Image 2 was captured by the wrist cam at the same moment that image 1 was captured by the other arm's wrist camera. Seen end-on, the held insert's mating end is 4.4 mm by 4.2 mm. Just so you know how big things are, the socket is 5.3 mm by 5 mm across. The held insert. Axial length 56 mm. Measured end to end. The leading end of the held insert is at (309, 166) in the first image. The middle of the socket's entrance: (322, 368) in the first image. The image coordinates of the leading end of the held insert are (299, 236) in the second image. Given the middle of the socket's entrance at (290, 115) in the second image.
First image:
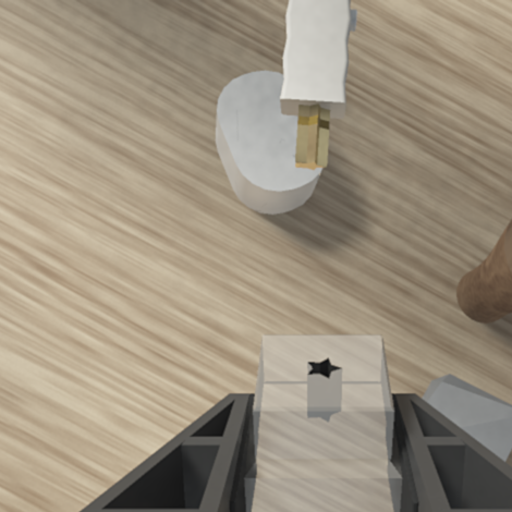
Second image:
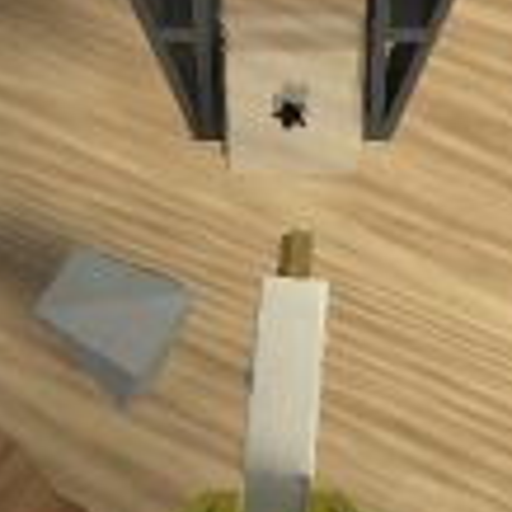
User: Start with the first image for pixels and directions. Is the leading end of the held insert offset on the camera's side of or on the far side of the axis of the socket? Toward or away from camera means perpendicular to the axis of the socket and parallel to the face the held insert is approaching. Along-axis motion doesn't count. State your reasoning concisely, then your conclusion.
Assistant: The first image: leading end at (309, 166), socket at (322, 368)
The second image: leading end at (299, 236), socket at (290, 115)
Let g be the gap along the axis, d the offset away from the first image's camera, and s the offset to the right in the first image
s ≈ -1.9 mm
In the first image it looks 26.2 mm out along the axis: 0.82 g + 0.58 d + 0.01 s = 26.2
In the second image it looks 14.8 mm out along the axis: 0.36 g + 0.93 d + 0.06 s = 14.8
Solving: g = 28.4 mm, d = 5.0 mm
Answer: far side
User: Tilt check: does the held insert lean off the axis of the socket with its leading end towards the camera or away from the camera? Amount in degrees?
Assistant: towards, 34°
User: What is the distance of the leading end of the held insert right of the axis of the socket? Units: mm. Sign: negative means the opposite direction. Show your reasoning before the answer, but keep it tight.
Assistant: Leading end at (309, 166), socket at (322, 368)
Gap along the axis ≈ 28.6 mm
Pushed straight in, it lands at (310, 348)
Its miss has a component of 12.7 px left
Scale that way ≈ 6.81 px/mm
Offset = 12.7 / 6.81 = 1.9 mm
Answer: -1.9
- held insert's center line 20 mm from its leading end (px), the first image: (318, 20)
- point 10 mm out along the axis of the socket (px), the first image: (323, 308)
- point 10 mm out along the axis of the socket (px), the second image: (288, 142)
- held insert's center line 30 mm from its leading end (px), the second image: (279, 456)
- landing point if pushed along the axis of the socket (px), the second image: (303, 148)
